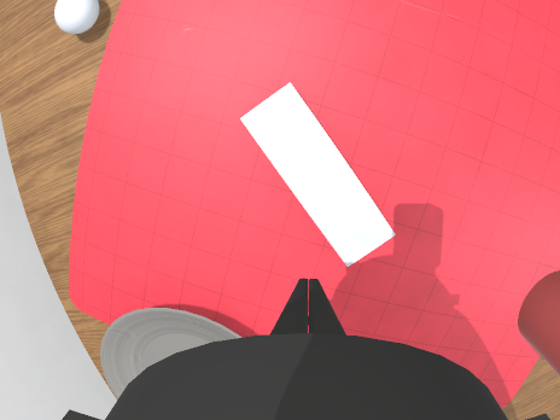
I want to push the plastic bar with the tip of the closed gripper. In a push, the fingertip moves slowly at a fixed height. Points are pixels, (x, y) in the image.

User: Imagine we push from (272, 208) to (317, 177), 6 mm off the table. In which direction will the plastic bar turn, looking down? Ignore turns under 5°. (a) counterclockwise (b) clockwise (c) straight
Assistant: c
